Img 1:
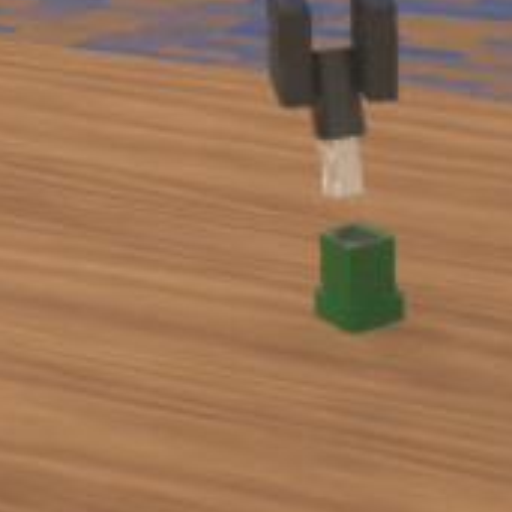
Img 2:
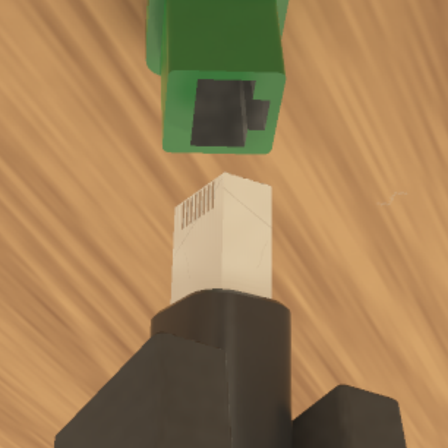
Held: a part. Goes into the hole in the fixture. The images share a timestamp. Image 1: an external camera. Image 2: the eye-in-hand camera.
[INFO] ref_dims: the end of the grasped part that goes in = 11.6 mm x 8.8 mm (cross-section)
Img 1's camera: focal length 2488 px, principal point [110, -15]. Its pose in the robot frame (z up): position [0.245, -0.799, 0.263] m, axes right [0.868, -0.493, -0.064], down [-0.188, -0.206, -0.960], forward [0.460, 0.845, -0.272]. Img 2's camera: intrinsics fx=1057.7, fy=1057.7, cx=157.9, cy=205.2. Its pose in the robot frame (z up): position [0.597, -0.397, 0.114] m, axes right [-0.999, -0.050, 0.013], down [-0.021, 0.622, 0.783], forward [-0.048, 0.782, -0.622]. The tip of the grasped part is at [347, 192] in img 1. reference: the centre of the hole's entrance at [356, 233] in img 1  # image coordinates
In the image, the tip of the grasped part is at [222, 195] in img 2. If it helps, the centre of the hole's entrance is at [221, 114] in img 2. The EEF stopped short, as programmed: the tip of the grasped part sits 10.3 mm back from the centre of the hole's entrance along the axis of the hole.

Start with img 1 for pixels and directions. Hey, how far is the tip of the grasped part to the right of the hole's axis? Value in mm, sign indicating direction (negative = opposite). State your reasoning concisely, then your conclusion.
Tip at [347, 192], hole at [356, 233]
Gap along the axis ≈ 10.3 mm
Pushed straight in, it lands at [349, 229]
Its miss has a component of 6.9 px left
Scale that way ≈ 3.89 px/mm
Offset = 6.9 / 3.89 = 1.8 mm
So: -1.8
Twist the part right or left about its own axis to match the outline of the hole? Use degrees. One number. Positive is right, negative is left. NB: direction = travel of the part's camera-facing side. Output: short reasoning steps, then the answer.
Across its tip, its midline runs from [330, 195] to [364, 190]
Matched to the hole, that would run from [333, 196] to [361, 189]
So it's rolled about 26° left
So: 26
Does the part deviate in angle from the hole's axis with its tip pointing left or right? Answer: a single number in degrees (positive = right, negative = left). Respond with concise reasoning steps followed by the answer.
Tip at [347, 192]
30 mm back along its center line: [332, 78]
If it were straight, that would be at [343, 82]
The difference has a component of 11.0 px left
At about 3.93 px/mm, that's 11.0 / 3.93 = 2.8 mm
Its tail end leans asin(2.8 / 30) = 5° that way, so its tip points right
So: 5
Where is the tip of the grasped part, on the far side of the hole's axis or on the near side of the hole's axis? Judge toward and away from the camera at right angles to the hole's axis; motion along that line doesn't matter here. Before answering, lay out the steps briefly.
Img 1: tip at [347, 192], hole at [356, 233]
Img 2: tip at [222, 195], hole at [221, 114]
Let g be the gap along the axis, d the offset away from img 1's camera, and s the offset to the right in img 1
s ≈ -1.8 mm
In img 1 it looks 10.6 mm out along the axis: 0.93 g + 0.37 d = 10.6
In img 2 it looks -0.7 mm across the axis (right is positive): -0.67 d - 0.74 s = -0.7
Solving: g = 10.2 mm, d = 3.0 mm
So: far side
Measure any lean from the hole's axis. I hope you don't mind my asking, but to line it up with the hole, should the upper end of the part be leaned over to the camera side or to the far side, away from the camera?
Camera side
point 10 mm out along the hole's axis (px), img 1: [354, 197]
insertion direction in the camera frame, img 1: [0.06, 0.96, 0.27]
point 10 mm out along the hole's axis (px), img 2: [226, 175]
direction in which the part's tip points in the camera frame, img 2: [0.05, -0.91, 0.42]
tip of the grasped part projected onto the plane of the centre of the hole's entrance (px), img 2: [217, 132]
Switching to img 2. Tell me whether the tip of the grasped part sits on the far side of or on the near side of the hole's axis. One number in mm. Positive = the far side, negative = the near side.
3.4
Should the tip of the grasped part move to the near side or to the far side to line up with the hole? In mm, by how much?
near side, 3.4 mm
